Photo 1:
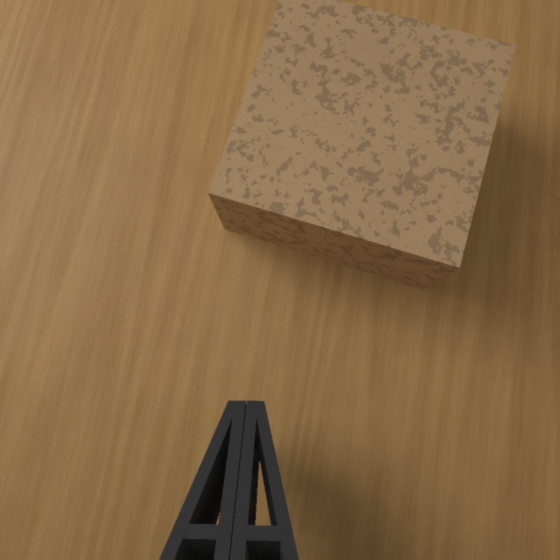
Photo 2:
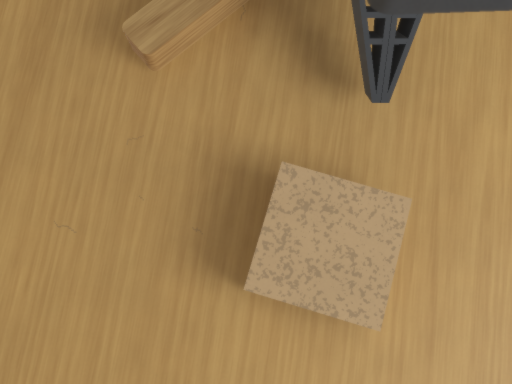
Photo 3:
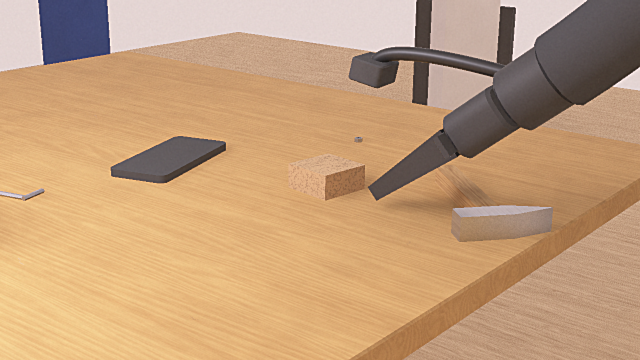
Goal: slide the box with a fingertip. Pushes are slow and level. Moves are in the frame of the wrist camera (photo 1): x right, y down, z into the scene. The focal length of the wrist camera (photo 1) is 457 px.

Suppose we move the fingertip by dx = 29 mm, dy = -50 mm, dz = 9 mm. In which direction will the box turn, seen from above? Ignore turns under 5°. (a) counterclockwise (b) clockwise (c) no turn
a

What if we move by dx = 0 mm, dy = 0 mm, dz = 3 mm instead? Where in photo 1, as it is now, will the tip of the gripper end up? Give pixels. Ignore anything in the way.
(250, 417)
